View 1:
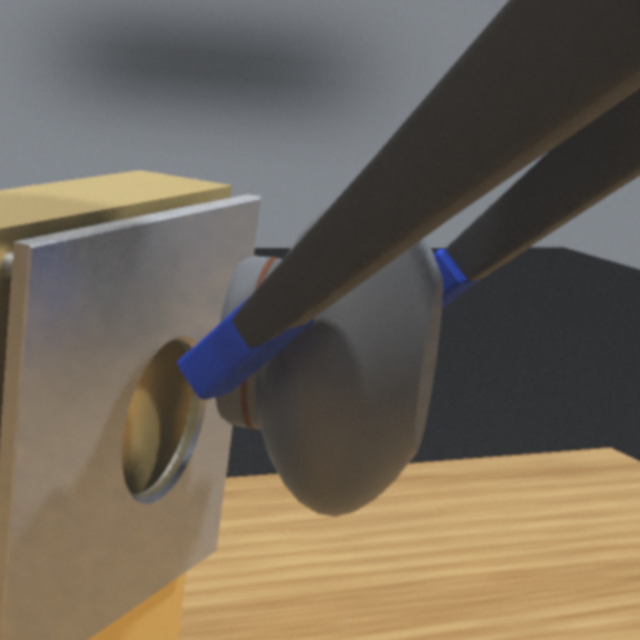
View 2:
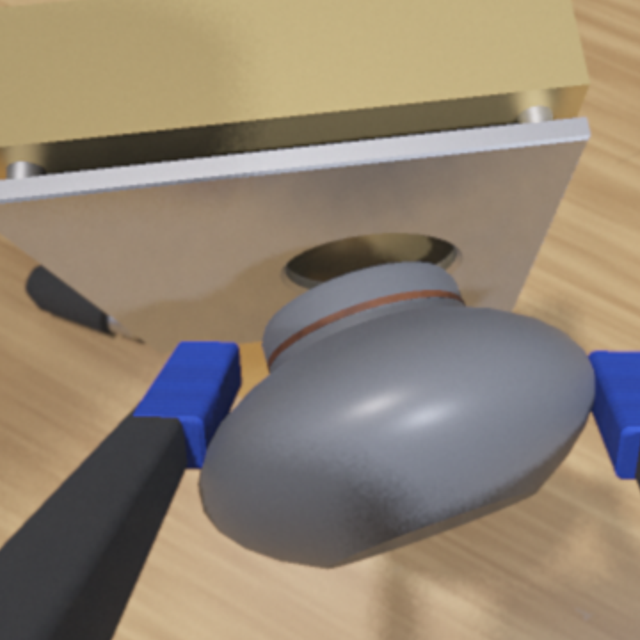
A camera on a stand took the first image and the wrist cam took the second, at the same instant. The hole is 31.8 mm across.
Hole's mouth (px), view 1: (166,420)
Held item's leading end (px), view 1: (235,339)
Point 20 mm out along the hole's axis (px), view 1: (260,446)
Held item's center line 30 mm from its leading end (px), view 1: (403,361)
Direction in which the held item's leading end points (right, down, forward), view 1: [-0.93, -0.13, 0.35]
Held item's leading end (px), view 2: (358,310)
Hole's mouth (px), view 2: (372,270)
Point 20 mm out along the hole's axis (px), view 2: (384,375)
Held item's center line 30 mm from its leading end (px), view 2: (423,500)
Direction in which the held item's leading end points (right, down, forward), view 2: [-0.33, -0.88, 0.34]
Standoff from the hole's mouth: 14 mm
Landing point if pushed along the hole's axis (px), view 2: (349,229)
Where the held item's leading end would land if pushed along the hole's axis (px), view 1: (170,324)
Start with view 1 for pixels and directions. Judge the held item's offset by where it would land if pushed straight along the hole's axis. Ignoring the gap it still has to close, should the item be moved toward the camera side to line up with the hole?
No
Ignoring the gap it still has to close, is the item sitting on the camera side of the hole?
Yes
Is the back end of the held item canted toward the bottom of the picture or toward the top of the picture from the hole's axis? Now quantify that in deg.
Up, 6.2°
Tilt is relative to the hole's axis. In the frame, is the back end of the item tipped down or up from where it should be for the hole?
up
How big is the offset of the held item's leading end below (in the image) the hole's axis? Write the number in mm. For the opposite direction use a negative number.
-18
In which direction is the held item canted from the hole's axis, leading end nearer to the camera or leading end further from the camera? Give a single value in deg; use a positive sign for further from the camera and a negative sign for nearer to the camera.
-10.6
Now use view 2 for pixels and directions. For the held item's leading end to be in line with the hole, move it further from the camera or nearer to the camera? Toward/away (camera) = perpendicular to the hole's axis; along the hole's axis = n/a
Further
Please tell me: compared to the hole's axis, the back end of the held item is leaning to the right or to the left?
Right
